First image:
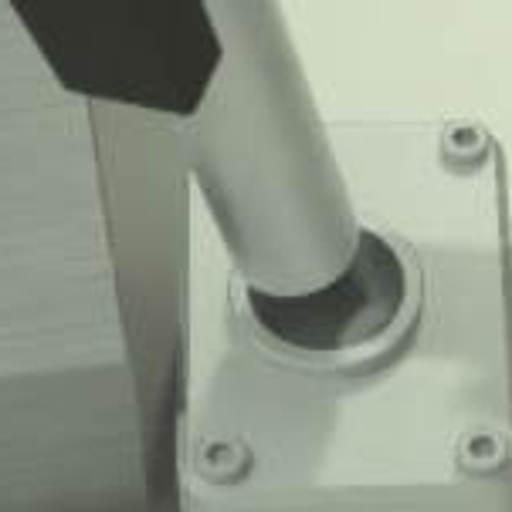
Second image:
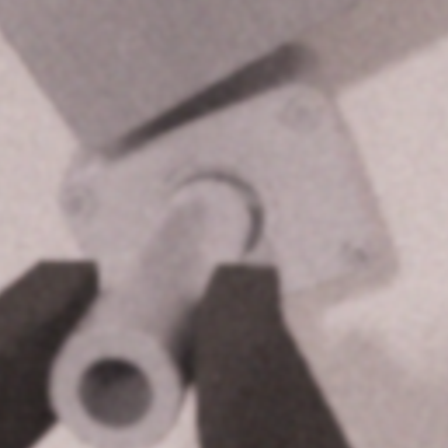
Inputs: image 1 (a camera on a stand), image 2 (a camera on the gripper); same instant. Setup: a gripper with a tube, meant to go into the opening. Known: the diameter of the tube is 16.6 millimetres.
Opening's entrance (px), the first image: (326,284)
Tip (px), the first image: (295,240)
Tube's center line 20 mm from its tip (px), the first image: (259,151)
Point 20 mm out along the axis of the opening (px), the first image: (325,195)
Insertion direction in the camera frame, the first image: [-0.08, 0.55, 0.83]
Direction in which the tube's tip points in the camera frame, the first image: [0.11, 0.52, 0.85]
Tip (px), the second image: (206,222)
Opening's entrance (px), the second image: (215,218)
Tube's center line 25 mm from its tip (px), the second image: (187,258)
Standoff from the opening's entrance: 10 mm
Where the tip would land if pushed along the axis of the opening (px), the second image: (208,202)
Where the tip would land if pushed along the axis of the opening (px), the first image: (296,283)
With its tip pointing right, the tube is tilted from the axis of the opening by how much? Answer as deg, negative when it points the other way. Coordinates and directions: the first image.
+11
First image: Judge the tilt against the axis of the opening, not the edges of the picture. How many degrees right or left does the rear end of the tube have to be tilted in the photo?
11° right.
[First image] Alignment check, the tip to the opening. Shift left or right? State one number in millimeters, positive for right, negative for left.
+4
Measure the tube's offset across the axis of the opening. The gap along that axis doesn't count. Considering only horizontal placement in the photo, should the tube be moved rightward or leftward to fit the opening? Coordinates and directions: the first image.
It should be moved rightward.
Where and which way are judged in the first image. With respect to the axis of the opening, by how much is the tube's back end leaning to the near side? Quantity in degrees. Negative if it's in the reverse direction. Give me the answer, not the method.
+1
